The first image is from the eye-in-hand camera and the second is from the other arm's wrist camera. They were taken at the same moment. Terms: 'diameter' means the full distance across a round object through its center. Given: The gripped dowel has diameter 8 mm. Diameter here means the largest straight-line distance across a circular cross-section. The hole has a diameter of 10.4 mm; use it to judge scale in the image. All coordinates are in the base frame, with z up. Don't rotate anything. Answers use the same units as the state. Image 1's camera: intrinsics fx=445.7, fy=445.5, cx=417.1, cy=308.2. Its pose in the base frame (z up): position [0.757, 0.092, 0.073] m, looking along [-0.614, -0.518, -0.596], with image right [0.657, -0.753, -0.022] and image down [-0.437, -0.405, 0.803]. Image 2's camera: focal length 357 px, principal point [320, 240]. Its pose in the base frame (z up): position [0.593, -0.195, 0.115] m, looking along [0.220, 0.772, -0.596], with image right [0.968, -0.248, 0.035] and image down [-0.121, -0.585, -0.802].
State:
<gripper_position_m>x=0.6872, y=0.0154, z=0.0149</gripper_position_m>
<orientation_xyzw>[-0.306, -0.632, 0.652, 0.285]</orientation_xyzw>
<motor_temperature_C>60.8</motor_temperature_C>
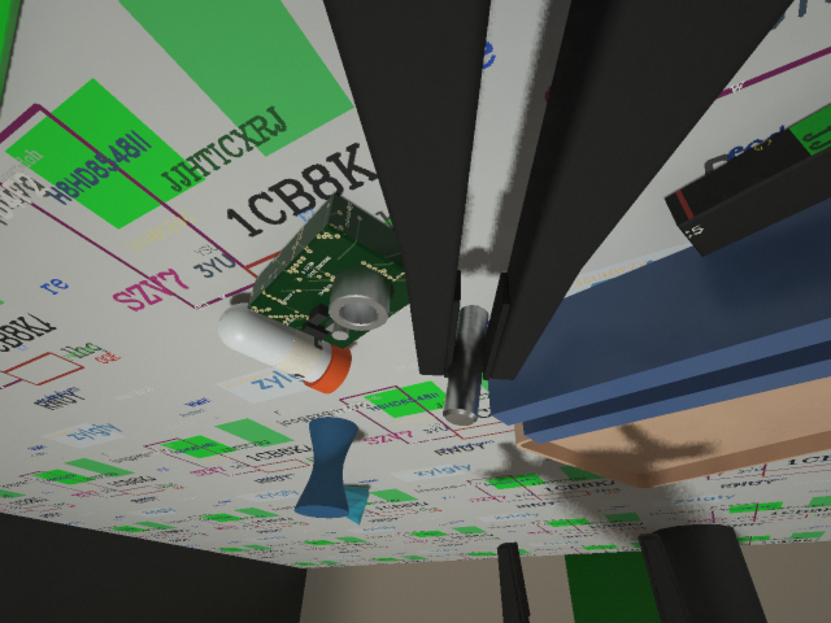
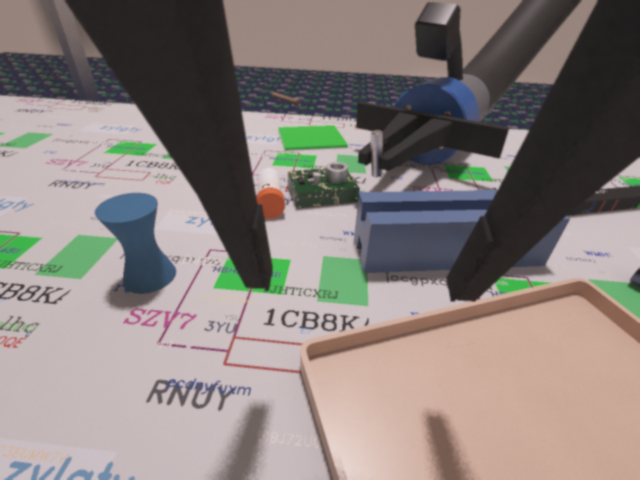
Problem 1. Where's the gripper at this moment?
x=0.6872, y=0.0154, z=0.0149
